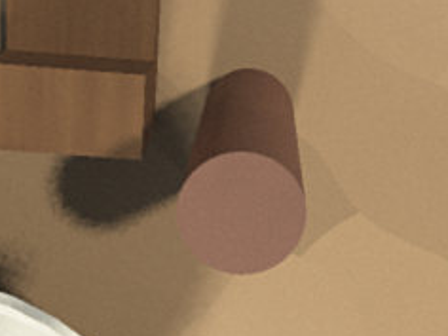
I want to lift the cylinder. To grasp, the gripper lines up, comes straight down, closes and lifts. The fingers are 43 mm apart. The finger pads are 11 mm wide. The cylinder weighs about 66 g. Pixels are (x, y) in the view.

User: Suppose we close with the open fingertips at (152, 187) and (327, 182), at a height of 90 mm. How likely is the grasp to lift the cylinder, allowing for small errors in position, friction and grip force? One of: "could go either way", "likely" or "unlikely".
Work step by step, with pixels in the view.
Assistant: Way in: clear.
The fingers overlap it by 14 mm from their tips.
Width at the pads: 29 mm
Once gripped, the pads press on it head-on.
Weight: about 66 g
Center of mass: (245, 154), 2 mm horizontally from the middle of where it's gripped
The pads can hold that.
Answer: likely
